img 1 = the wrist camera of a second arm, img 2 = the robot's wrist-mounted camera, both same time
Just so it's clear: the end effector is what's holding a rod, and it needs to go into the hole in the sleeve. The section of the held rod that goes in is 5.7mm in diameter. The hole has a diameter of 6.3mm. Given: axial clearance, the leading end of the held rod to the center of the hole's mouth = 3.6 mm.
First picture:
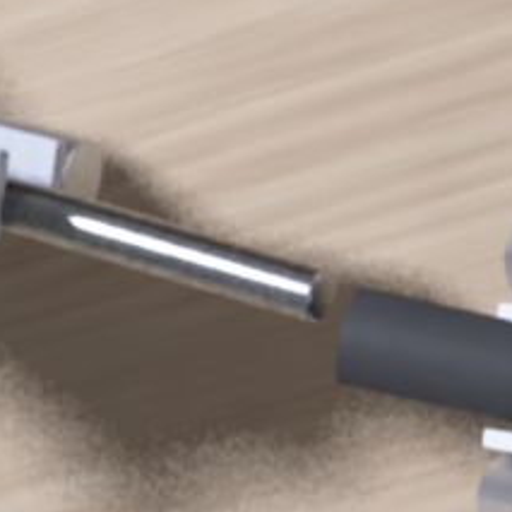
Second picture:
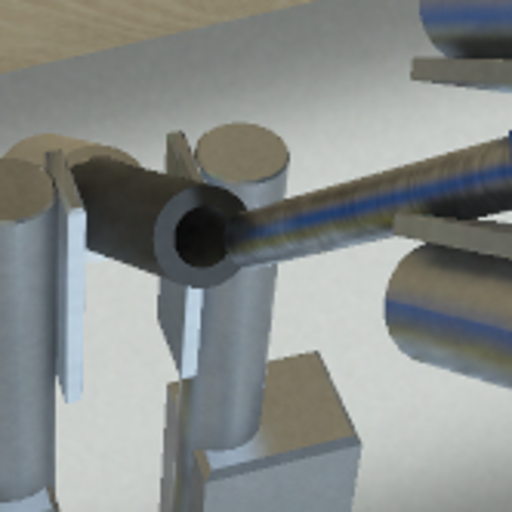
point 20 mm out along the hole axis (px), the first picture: [158, 290]

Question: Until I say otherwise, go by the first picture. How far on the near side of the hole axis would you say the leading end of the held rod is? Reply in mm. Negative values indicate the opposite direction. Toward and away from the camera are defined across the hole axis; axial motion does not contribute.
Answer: +0.5

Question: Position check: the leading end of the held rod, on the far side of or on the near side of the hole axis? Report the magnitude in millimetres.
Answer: 0.5 mm to the near side
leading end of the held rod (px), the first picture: [322, 296]
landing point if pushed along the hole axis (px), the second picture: [234, 235]
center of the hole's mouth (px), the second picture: [204, 236]
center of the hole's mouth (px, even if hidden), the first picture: [350, 334]
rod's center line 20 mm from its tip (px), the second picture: [343, 215]
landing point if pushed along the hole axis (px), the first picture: [357, 304]

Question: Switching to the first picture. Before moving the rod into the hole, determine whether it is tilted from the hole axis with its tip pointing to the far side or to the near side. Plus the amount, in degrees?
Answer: 12.5° to the near side
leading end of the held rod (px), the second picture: [249, 239]
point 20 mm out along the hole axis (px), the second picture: [288, 262]

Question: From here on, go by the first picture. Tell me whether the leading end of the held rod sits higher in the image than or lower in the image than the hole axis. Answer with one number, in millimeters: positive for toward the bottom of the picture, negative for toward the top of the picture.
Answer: -3.2

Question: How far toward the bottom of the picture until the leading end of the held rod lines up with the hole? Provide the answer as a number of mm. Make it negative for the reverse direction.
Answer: +3.2
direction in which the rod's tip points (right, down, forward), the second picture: [-0.61, 0.16, 0.78]
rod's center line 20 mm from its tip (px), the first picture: [152, 245]

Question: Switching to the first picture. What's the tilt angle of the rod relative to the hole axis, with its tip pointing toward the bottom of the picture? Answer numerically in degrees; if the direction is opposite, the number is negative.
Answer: +3.6

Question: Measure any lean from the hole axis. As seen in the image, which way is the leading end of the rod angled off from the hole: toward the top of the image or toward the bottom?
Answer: bottom
